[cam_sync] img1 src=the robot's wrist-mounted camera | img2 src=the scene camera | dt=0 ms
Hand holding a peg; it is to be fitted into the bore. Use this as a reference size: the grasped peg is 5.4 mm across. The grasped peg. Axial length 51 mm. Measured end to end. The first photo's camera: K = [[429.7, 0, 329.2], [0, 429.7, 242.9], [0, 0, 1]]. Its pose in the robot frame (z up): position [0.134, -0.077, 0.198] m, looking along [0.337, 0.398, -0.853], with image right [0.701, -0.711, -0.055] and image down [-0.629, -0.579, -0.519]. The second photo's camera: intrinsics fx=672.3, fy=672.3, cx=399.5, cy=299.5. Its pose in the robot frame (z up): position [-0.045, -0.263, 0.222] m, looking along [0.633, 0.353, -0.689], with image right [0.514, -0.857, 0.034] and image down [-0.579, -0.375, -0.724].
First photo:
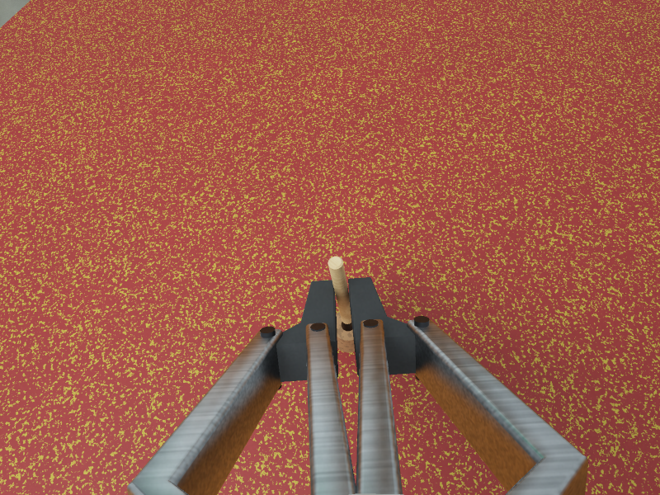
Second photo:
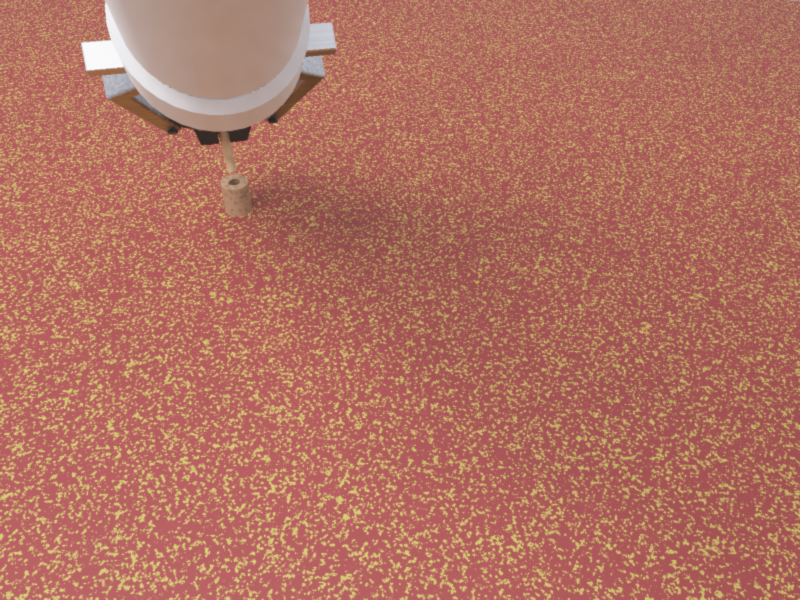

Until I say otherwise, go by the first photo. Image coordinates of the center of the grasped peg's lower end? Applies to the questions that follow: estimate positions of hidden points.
(347, 318)

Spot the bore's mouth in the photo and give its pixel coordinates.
(348, 324)

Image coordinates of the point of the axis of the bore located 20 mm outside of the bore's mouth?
(347, 307)

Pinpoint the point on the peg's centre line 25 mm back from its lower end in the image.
(342, 294)

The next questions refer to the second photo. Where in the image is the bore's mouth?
(234, 182)

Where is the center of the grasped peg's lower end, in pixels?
(232, 170)

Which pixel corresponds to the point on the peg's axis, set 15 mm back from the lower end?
(226, 146)

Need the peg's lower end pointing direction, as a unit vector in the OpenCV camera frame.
[0.04, 0.73, 0.68]

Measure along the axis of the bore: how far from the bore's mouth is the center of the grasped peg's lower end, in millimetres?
8 mm

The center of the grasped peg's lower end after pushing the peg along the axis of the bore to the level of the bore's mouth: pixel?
(234, 182)

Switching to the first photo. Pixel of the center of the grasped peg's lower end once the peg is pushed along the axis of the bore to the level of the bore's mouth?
(347, 324)

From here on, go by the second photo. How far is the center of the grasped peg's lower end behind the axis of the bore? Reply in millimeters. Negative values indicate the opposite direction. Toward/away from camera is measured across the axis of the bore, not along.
0

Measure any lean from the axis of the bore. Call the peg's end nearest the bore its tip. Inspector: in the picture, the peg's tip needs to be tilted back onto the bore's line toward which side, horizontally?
Left

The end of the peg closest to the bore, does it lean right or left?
It leans right.
